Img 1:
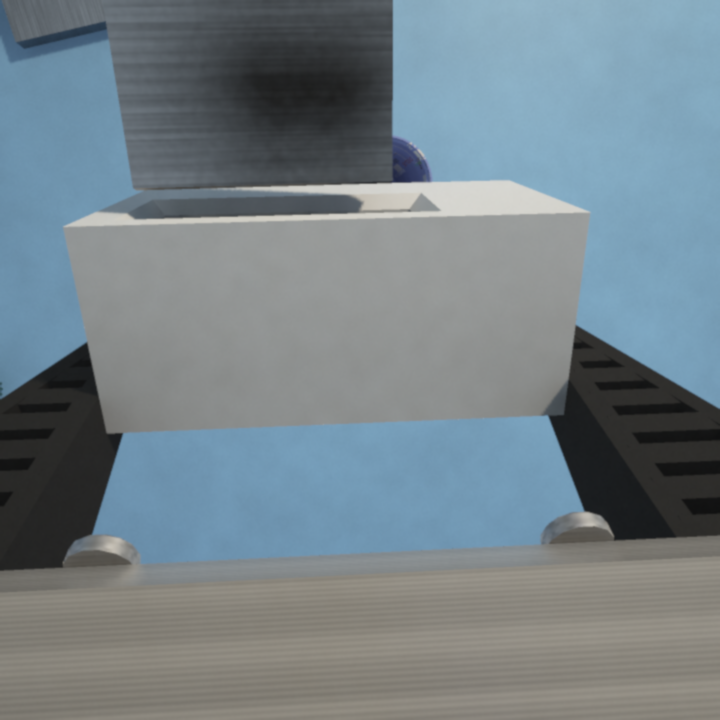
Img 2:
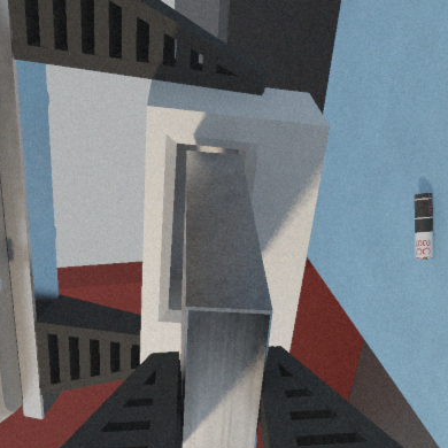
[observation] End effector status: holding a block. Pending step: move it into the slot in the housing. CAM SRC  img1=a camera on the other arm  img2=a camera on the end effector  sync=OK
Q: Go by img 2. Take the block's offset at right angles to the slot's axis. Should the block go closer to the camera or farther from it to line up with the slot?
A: Farther
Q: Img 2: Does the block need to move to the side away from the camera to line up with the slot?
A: Yes
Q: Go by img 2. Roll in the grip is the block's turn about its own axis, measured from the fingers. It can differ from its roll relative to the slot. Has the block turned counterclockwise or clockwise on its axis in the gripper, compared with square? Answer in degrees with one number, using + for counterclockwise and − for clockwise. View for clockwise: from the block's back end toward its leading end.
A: -6
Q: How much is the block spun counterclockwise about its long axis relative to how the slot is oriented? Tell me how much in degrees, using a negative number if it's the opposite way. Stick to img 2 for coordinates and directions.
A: +2
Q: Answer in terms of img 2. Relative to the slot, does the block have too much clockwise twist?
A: No.
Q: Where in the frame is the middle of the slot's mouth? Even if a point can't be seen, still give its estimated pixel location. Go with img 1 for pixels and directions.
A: x=284, y=204
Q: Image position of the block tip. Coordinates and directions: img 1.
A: x=267, y=182
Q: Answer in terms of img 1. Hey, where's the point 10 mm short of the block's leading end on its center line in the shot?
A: x=260, y=99
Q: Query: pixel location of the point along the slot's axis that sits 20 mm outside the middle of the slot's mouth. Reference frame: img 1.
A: x=272, y=33
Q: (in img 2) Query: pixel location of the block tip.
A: x=209, y=235
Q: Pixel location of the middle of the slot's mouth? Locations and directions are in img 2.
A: x=204, y=239
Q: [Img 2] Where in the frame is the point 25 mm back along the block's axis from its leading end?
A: x=213, y=295
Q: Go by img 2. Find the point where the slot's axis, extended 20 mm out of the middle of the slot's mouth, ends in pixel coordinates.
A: x=207, y=285
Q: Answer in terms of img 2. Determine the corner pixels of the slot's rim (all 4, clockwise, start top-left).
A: x=176, y=146, x=247, y=153, x=228, y=318, x=167, y=314
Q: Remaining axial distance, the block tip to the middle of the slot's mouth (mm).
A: 2.8 mm
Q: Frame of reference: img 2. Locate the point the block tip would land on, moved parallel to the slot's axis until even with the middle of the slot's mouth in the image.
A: x=208, y=229
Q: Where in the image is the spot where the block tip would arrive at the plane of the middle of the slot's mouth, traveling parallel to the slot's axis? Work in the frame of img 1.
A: x=268, y=204
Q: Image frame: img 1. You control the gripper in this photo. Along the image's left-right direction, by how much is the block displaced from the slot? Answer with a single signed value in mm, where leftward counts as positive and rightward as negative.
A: +2.0 mm
